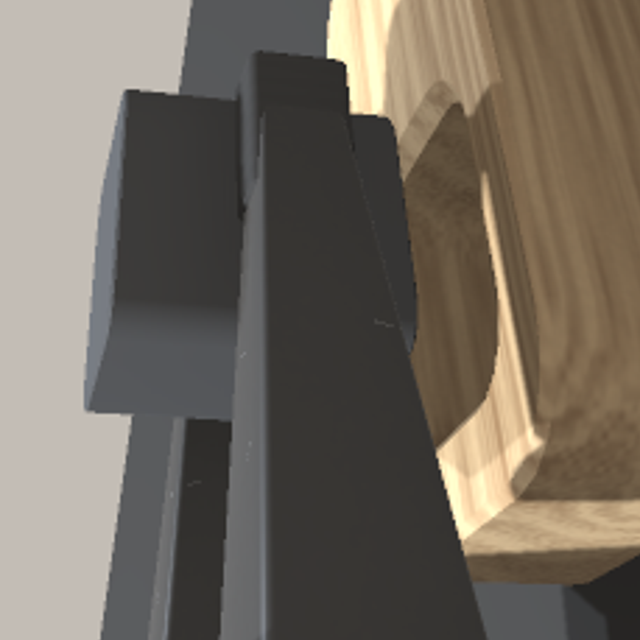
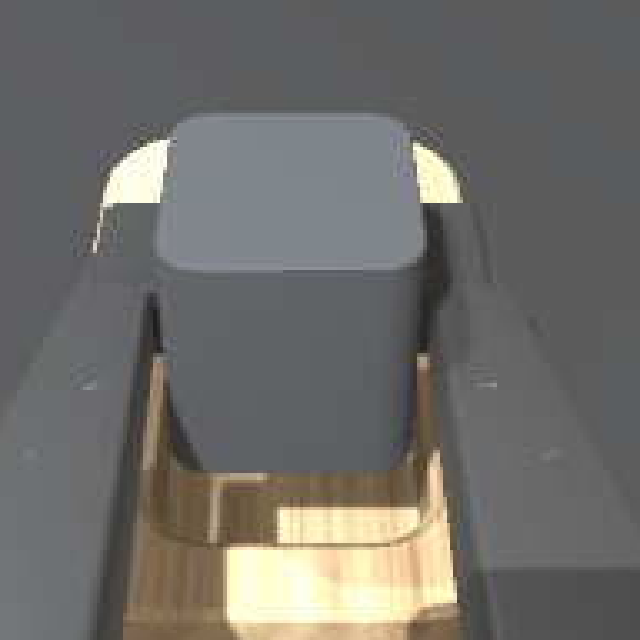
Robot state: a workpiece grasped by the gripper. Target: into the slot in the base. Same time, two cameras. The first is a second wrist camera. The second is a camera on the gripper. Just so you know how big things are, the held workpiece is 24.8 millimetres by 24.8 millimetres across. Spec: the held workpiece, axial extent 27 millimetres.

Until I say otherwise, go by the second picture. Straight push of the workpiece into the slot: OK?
Yes. It's lined up and straight, so push it straight in.
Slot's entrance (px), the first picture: (420, 274)
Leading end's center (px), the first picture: (368, 270)
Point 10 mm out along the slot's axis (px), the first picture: (325, 267)
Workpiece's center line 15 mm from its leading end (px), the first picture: (223, 258)
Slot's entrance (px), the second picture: (290, 419)
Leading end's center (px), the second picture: (290, 384)
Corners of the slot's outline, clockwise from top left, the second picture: (167, 327), (413, 326), (437, 530), (144, 531)
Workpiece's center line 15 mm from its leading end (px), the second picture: (290, 277)
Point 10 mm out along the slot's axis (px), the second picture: (290, 353)
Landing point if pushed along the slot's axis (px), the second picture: (290, 419)
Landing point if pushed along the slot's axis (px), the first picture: (420, 274)
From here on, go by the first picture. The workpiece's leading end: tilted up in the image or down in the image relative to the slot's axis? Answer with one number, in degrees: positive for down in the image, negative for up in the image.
0
